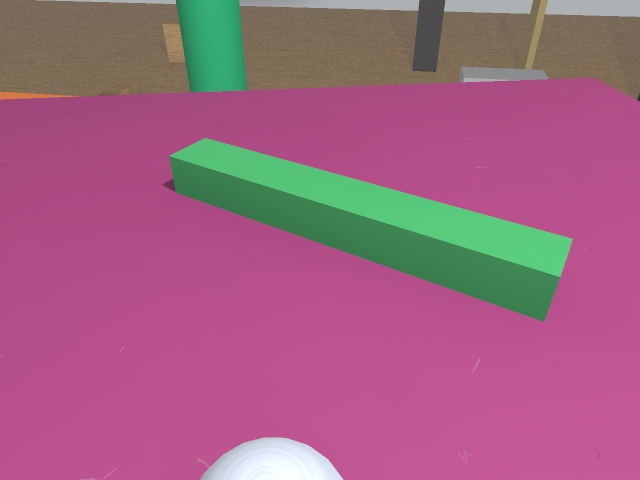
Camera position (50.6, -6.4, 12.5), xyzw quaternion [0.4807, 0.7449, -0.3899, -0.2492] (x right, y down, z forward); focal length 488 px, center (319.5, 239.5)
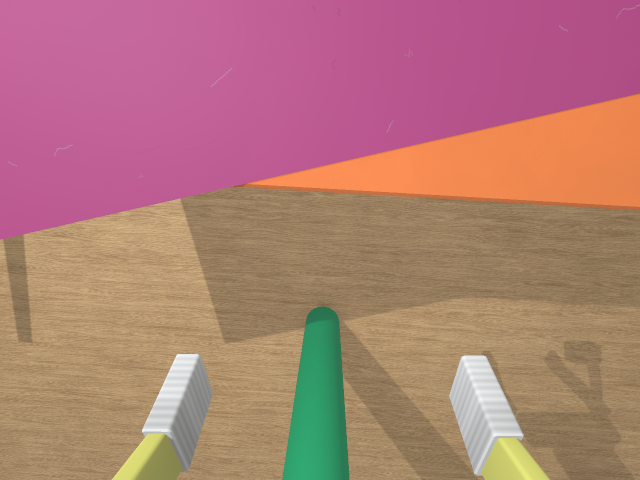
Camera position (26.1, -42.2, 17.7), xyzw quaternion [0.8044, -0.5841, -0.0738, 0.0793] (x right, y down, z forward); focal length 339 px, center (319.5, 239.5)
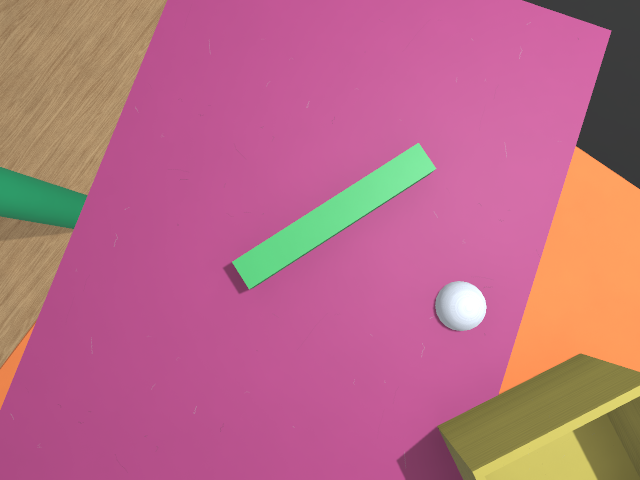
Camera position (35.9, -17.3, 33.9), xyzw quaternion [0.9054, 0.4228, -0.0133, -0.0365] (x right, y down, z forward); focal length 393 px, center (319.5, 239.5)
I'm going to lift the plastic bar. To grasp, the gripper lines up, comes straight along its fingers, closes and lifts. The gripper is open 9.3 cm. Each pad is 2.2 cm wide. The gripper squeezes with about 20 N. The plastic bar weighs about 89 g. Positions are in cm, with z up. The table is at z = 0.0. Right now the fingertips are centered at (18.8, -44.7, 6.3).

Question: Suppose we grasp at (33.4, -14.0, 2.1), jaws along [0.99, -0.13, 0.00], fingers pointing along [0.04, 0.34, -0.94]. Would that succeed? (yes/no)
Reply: yes
